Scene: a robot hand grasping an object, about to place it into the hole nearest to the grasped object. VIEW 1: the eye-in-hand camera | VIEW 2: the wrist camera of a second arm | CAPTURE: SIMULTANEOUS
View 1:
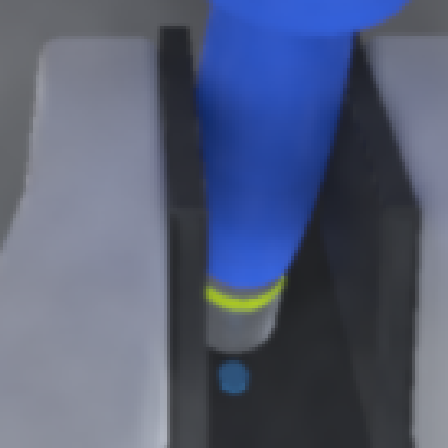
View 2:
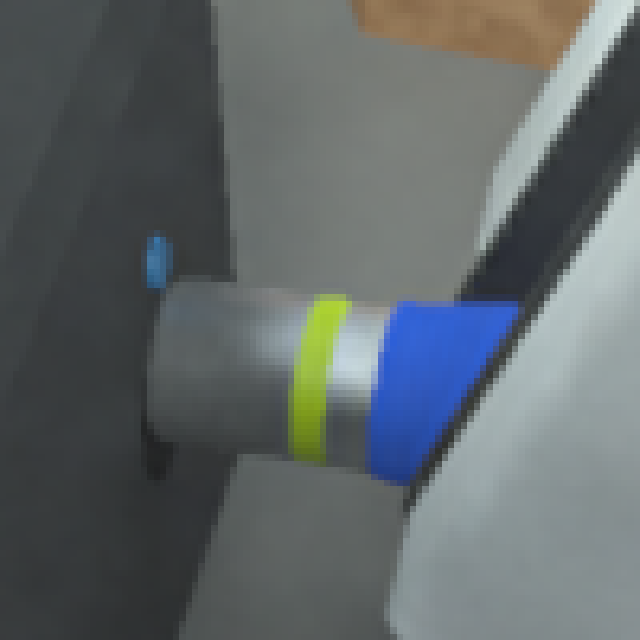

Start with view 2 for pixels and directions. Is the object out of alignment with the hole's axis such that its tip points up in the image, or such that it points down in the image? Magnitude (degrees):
2° up
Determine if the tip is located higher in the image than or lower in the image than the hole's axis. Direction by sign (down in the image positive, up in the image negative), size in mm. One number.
-1.2
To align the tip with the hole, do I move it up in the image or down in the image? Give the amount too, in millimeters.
1.2 mm down
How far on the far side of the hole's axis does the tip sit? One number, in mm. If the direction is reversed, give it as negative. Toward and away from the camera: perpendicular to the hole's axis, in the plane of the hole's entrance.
-1.2
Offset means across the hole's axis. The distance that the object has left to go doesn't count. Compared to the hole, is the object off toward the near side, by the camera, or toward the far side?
Toward the near side, 1.2 mm.
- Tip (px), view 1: (229, 310)
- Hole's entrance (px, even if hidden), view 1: (226, 290)
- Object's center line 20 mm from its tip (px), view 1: (259, 143)
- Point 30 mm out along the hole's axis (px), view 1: (255, 28)
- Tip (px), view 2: (169, 358)
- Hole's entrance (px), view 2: (166, 389)
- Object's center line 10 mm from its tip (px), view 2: (414, 394)
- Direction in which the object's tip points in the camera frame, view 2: [-0.98, -0.15, 0.13]
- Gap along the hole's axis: 0.3 mm
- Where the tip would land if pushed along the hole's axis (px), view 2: (162, 357)
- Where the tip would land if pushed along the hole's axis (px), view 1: (228, 312)
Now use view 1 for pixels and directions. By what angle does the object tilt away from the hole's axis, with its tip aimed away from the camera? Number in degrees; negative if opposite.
-1
